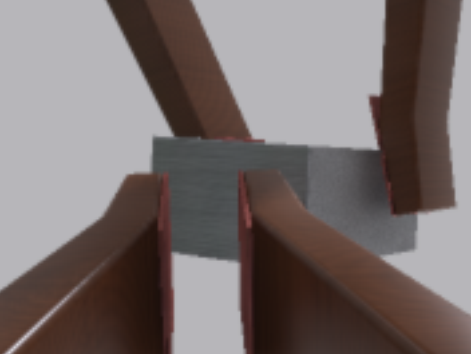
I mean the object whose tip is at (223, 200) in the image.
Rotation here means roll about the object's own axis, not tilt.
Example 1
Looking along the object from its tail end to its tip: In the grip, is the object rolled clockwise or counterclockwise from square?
counterclockwise
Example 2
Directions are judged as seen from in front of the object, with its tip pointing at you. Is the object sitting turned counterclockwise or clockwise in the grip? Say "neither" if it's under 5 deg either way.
clockwise
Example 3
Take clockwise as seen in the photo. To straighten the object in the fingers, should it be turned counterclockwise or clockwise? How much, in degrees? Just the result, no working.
counterclockwise, 15.9 deg
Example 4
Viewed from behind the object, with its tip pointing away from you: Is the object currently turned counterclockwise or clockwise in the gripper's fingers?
counterclockwise
